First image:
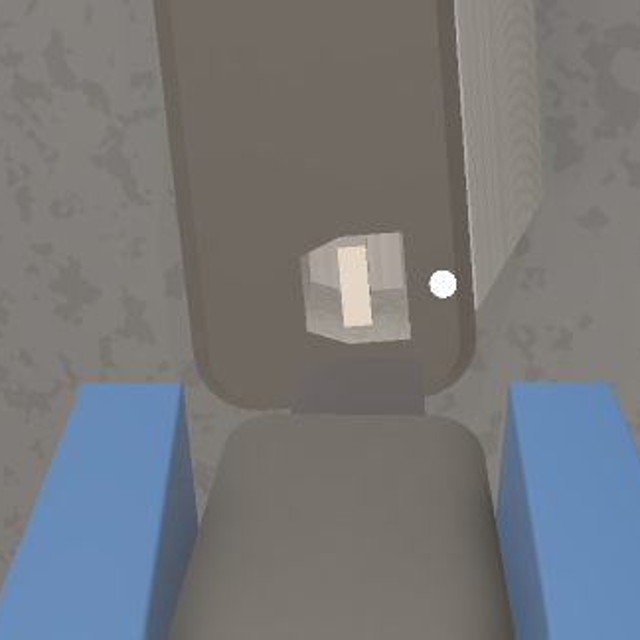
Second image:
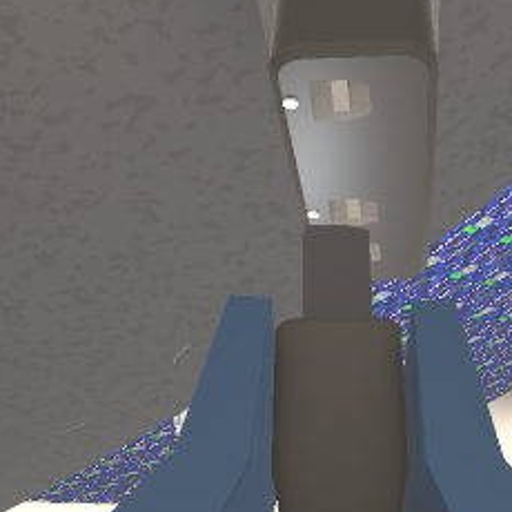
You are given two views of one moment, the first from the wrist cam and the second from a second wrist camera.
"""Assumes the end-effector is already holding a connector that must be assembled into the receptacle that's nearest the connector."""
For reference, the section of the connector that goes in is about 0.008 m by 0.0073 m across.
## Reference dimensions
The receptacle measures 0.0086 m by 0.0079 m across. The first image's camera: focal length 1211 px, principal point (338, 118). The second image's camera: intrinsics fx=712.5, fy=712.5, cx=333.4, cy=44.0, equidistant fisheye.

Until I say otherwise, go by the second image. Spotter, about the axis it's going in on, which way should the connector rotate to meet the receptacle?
Counterclockwise

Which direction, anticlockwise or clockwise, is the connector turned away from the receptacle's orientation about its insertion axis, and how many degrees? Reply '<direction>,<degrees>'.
clockwise,5

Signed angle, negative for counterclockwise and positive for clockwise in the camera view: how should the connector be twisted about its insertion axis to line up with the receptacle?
-5°

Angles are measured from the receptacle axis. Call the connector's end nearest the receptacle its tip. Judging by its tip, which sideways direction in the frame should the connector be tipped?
Right

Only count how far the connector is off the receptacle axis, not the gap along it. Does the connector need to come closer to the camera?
No.

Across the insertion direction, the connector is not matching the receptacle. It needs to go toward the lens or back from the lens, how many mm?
Back from the lens, 0.6 mm.
